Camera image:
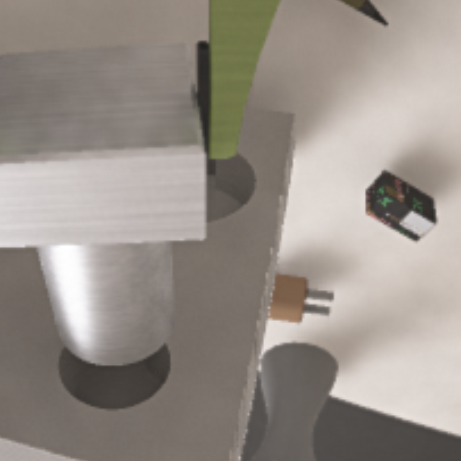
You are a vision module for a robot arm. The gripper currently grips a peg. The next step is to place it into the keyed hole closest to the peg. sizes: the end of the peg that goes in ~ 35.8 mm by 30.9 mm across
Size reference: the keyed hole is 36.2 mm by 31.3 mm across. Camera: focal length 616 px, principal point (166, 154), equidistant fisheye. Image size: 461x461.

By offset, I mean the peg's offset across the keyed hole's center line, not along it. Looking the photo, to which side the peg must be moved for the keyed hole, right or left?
Left

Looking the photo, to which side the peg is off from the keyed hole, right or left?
Right

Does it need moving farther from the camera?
No.

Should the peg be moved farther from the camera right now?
No

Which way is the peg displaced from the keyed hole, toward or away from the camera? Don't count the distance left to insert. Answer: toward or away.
away

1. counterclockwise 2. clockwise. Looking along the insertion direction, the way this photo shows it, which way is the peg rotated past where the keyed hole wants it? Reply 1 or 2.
1

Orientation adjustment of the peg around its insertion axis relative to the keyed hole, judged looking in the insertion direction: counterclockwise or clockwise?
clockwise

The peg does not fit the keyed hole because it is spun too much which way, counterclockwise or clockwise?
counterclockwise
